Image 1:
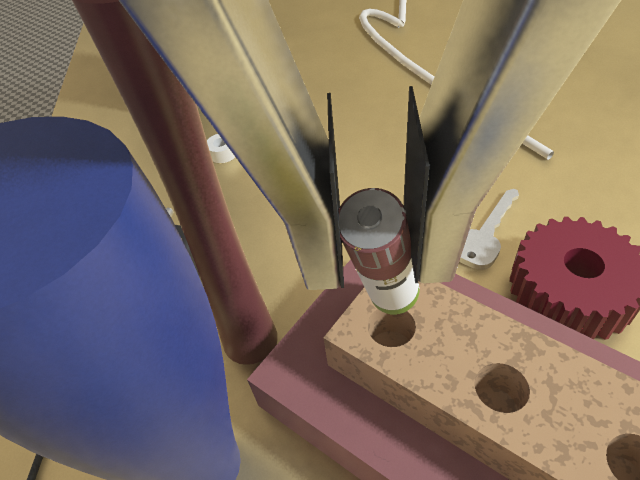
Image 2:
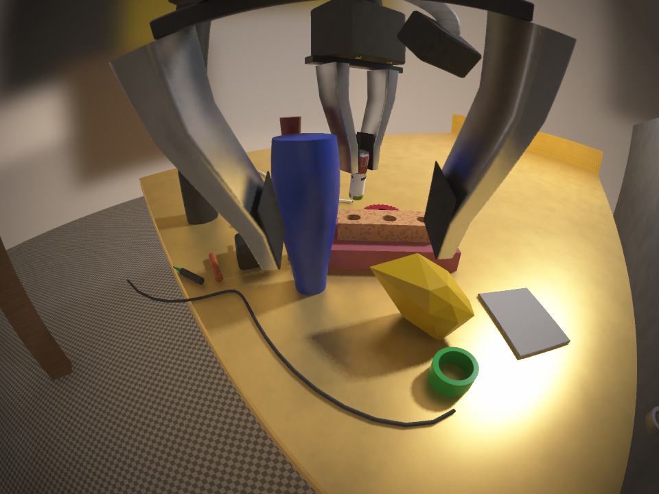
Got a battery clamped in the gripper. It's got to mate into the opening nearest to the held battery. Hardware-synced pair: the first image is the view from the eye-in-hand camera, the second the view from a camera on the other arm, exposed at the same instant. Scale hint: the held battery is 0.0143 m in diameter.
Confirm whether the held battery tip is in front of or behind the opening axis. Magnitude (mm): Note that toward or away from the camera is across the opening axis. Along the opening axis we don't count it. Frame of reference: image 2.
2.3 mm in front
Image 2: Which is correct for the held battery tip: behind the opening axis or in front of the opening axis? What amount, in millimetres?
2.3 mm in front
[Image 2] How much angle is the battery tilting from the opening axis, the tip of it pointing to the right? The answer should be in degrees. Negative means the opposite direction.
-5
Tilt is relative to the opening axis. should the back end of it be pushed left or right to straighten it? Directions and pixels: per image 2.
left
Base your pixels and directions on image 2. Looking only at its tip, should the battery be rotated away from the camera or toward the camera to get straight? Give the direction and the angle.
Toward the camera, 19°
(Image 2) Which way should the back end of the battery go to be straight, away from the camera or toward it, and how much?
Away from the camera, 19 degrees.
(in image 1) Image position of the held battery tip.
(394, 290)
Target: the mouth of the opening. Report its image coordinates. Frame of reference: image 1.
(391, 325)
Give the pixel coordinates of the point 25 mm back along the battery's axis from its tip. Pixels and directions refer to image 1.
(384, 260)
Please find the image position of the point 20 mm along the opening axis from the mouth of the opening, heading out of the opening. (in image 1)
(392, 290)
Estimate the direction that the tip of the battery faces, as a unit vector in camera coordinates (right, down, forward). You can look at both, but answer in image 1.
[0.22, 0.35, 0.91]
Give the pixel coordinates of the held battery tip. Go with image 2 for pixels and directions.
(355, 196)
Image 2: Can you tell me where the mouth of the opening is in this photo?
(353, 217)
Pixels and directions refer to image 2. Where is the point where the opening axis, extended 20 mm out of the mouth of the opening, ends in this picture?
(353, 199)
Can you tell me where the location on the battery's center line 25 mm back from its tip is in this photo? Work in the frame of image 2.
(358, 175)
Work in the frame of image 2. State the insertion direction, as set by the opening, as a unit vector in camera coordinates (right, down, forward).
[0.01, 0.87, 0.49]
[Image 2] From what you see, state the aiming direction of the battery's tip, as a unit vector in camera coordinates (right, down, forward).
[-0.04, 0.66, 0.75]
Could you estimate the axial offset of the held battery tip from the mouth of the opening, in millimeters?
24.2
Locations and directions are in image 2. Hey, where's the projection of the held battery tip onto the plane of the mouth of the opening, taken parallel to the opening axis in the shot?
(355, 218)
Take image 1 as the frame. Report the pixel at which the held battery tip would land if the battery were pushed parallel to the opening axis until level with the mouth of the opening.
(392, 333)
